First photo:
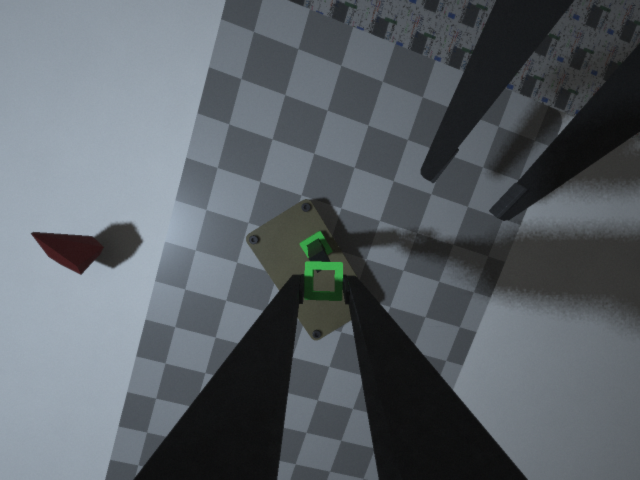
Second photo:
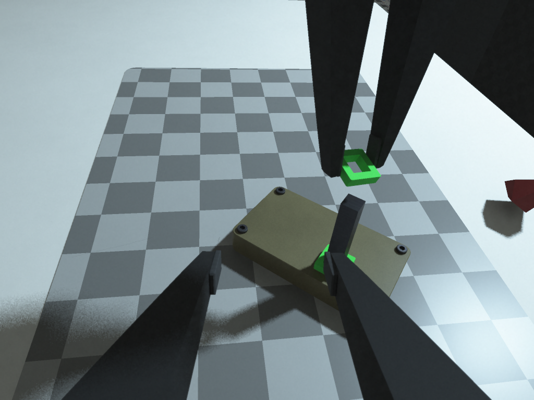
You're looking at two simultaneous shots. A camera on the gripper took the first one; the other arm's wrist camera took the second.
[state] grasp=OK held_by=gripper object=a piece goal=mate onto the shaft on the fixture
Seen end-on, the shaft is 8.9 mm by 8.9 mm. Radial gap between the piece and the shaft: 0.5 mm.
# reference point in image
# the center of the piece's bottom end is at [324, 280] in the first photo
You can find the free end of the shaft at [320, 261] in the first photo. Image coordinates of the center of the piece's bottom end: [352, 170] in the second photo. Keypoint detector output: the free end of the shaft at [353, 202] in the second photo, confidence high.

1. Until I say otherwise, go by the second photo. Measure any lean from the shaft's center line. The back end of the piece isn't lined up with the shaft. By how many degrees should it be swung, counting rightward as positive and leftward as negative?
-15°
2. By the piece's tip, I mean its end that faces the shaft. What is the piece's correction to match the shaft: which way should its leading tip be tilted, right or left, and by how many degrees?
Right, 15 degrees
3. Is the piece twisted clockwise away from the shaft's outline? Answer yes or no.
Yes
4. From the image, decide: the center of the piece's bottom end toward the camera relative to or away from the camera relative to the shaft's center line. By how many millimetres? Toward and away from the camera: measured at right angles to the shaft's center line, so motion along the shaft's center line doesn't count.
3 mm away
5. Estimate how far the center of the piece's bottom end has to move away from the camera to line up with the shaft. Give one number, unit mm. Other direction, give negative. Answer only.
-3
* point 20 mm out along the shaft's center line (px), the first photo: [323, 271]
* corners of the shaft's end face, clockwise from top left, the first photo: [308, 259], [323, 250], [331, 264], [317, 273]
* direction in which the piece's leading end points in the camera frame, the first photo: [0.10, 0.08, 0.99]
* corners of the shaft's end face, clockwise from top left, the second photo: [348, 193], [365, 201], [358, 211], [340, 203]
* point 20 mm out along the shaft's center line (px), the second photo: [363, 168]
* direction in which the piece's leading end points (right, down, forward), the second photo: [-0.30, 0.61, 0.74]
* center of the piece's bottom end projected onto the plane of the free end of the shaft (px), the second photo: [345, 195]
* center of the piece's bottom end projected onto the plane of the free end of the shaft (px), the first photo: [322, 271]
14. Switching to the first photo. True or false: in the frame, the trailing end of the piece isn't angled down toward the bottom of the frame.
True
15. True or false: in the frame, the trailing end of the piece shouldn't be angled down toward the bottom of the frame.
False
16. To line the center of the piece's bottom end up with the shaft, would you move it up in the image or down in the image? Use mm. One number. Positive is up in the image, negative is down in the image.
5
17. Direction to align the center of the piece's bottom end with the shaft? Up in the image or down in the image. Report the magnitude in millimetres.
5 mm up
